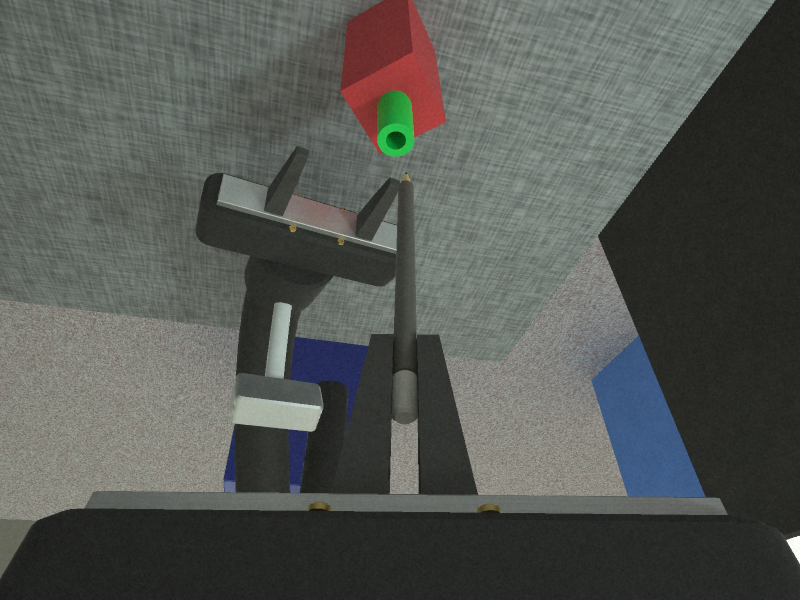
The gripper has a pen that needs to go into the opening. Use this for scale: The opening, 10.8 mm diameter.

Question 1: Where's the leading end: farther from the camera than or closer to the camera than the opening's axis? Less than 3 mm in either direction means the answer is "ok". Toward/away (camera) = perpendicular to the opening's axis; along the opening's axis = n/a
ok
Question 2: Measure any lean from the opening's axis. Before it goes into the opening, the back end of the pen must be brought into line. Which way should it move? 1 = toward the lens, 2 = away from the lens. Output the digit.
2
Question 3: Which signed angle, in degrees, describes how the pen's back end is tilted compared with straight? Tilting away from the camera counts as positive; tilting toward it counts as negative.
-10°
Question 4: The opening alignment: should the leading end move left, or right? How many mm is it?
4 mm left
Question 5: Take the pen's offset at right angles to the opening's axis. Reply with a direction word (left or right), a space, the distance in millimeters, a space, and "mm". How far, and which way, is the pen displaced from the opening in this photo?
right 4 mm
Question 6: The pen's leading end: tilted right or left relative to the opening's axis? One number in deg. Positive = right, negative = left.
2
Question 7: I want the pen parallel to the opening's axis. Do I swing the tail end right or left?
Right
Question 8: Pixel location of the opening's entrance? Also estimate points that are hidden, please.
(395, 140)
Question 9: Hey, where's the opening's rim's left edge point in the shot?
(385, 141)
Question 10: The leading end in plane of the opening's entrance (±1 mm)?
No
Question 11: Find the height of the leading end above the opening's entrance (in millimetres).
27
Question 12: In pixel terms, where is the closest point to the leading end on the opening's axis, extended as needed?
(397, 170)
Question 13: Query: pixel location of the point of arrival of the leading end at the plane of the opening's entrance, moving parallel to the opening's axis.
(404, 142)
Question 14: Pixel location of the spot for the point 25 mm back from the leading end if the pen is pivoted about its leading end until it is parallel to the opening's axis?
(407, 204)
